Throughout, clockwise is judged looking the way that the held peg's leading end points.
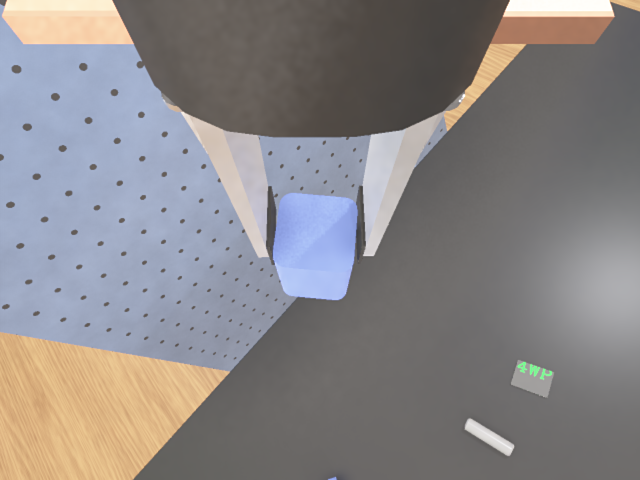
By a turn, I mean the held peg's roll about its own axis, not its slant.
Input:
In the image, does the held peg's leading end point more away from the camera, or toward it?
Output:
away

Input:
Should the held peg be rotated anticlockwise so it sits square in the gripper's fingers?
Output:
yes
